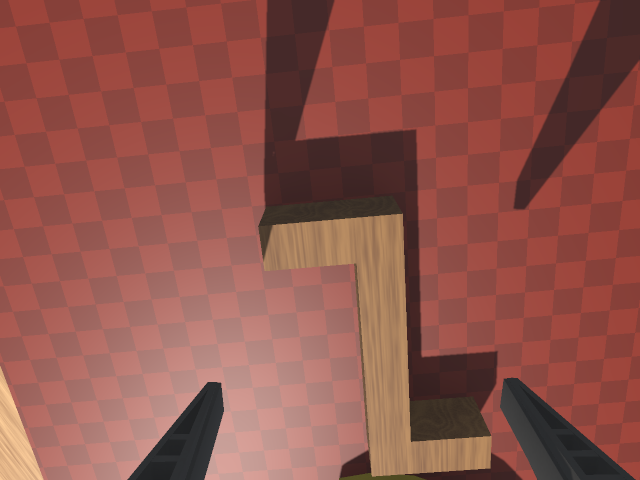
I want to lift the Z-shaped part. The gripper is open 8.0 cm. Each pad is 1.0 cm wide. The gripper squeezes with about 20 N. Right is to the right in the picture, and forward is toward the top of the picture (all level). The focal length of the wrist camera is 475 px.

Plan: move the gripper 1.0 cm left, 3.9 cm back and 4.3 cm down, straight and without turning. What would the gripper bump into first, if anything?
The Z-shaped part

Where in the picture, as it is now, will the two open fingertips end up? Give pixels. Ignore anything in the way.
[226, 407] and [426, 404]

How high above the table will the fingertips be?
0.3 cm

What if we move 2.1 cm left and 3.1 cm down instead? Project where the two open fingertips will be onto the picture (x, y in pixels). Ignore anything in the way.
[179, 339] and [408, 335]

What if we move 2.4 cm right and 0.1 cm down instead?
[307, 394] and [584, 390]

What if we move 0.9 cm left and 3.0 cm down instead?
[214, 341] and [445, 337]
